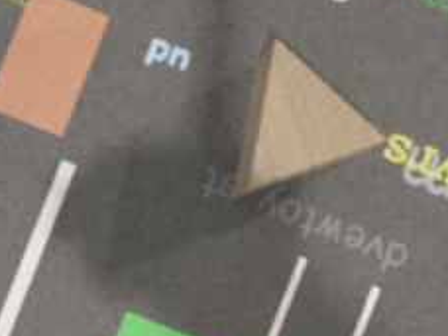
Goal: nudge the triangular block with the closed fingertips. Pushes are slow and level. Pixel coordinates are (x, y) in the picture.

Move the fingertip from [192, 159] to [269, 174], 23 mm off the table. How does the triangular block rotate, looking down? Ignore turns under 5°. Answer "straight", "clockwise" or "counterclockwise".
counterclockwise
